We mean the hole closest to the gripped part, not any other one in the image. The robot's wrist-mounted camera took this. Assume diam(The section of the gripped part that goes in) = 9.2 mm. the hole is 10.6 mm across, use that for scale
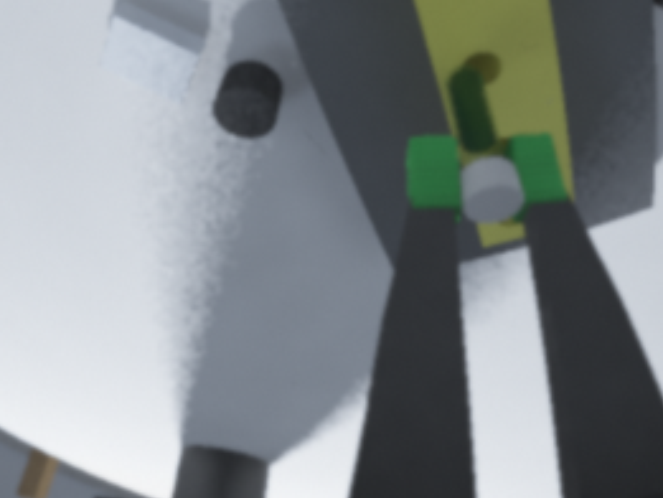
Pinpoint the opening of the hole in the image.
(481, 69)
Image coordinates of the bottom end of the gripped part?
(463, 78)
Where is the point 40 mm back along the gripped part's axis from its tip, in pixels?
(492, 201)
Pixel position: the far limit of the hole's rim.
(485, 85)
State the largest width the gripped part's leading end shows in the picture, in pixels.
34 px
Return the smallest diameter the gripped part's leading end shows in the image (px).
26 px
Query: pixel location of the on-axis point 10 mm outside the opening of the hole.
(488, 92)
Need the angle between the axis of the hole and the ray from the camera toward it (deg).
35 deg
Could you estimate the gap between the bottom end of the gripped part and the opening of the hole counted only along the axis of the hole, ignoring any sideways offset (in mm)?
3.0 mm
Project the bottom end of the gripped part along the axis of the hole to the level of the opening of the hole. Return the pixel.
(461, 71)
